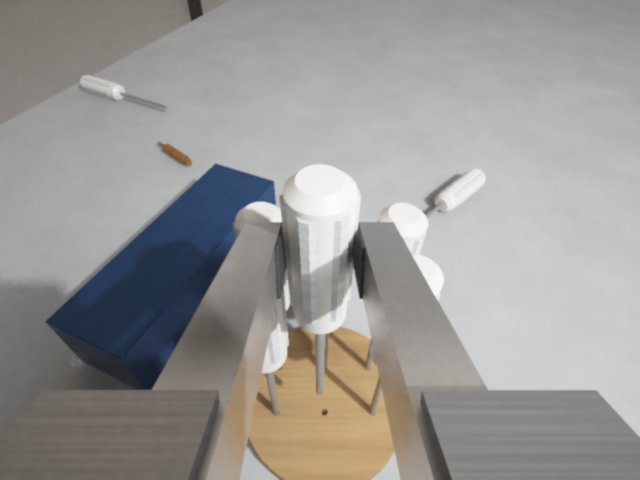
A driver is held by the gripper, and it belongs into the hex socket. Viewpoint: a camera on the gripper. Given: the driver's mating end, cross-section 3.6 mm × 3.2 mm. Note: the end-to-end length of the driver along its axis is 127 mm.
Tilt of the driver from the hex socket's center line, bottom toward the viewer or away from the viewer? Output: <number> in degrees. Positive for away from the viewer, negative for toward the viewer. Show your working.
If it were straight, the driver would be seen about 22° from end-on
It's seen about 21° from end-on
Its back end leans 22 - 21 = 1° toward the viewer, so its bottom points away from the viewer
Final answer: +1
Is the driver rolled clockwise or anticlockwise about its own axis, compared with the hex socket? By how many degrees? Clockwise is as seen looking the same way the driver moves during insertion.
Unclear from this view: probably between 26 deg clockwise and 9 deg anticlockwise. A closer look or another angle would help.
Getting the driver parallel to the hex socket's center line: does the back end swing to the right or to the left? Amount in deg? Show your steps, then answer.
Bottom at [319, 391]
50 mm back along its center line: [319, 340]
If it were straight, that would be at [322, 338]
The difference has a component of 2.2 px to the left
At about 2.67 px/mm, that's 2.2 / 2.67 = 0.8 mm
Its back end leans asin(0.8 / 50) = 1° that way, so its bottom points to the right
Final answer: right, 1 deg
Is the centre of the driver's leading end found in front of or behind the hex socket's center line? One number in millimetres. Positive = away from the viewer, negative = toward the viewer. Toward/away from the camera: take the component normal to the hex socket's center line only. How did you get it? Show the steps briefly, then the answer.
Bottom at [319, 391], hex socket at [324, 411]
Gap along the axis ≈ 34.4 mm
Pushed straight in, it lands at [318, 417]
Its miss has a component of 5.9 px toward the viewer
Scale that way ≈ 1.93 px/mm
Offset = 5.9 / 1.93 = 3.1 mm
Final answer: -3.1
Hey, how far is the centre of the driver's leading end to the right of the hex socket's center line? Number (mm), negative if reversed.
-2.8
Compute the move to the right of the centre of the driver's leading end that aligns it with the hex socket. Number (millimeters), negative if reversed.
+2.8
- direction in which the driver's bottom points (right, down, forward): [0.00, 0.67, 0.74]
